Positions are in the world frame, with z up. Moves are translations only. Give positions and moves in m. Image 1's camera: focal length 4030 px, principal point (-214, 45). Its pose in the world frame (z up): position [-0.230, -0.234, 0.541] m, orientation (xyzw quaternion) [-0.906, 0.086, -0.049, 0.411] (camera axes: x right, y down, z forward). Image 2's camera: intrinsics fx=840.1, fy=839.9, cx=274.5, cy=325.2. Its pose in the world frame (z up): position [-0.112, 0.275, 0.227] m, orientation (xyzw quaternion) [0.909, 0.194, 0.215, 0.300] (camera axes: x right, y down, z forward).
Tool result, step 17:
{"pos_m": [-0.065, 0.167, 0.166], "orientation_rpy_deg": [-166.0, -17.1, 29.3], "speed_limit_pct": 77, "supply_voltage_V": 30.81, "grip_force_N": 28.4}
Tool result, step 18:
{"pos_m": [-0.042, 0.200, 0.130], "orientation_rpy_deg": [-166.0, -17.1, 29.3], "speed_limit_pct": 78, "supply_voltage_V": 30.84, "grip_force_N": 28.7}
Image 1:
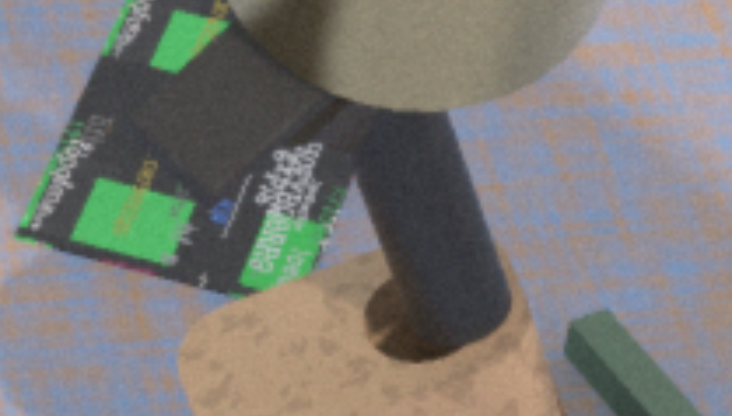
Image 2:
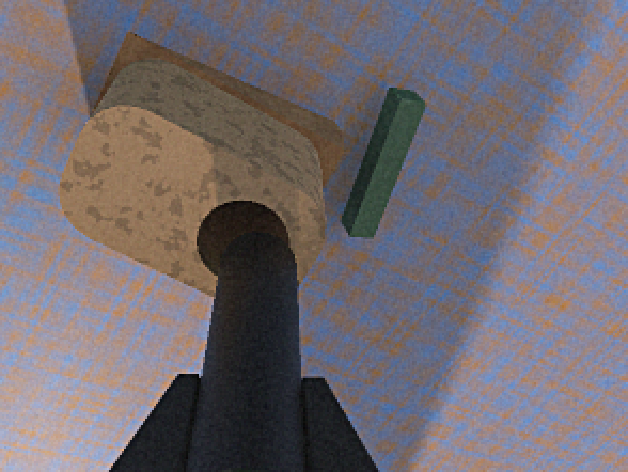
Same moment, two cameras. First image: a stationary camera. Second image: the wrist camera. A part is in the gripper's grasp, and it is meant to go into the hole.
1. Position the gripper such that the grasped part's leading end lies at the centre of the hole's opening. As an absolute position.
[-0.047, 0.203, 0.128]

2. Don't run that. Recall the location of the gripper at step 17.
[-0.065, 0.167, 0.166]
